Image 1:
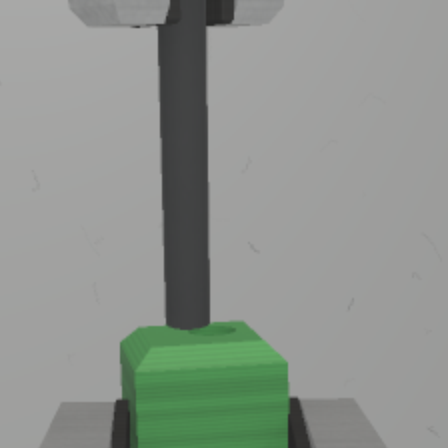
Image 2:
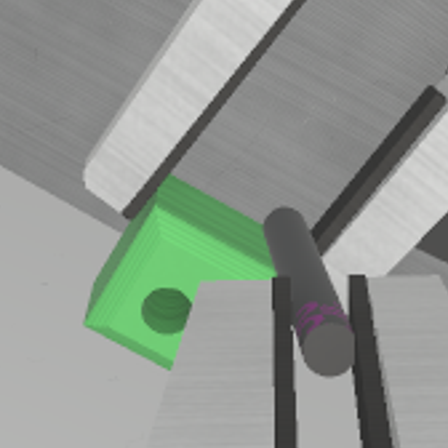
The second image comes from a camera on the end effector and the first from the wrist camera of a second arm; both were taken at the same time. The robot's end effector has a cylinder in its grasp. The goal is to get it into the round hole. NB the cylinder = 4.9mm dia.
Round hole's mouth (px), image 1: [212, 330]
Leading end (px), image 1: [187, 322]
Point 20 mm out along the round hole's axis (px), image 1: [207, 169]
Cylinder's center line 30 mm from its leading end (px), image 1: [182, 40]
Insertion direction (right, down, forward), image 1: [0.04, 0.97, 0.26]
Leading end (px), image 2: [284, 228]
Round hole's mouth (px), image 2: [167, 311]
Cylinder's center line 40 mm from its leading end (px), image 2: [325, 337]
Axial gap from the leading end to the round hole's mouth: 5 mm
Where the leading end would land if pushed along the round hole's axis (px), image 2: [284, 213]
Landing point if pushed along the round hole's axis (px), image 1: [189, 363]
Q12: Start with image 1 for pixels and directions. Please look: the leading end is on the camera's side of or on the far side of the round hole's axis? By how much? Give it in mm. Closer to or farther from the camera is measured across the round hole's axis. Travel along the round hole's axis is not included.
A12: Camera's side, 18 mm
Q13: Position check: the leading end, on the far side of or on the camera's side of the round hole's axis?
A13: Camera's side
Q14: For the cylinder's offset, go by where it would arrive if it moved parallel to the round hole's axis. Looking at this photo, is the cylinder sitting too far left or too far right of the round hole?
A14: It's sitting too far left.
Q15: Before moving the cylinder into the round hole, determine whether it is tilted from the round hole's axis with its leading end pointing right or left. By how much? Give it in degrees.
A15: Left, 0.6 degrees
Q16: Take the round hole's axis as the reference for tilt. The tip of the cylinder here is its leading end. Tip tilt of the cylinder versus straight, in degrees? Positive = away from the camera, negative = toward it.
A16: +7.7°
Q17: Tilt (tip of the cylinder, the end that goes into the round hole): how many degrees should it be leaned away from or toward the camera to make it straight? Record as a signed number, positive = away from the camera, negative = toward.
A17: -7.7°
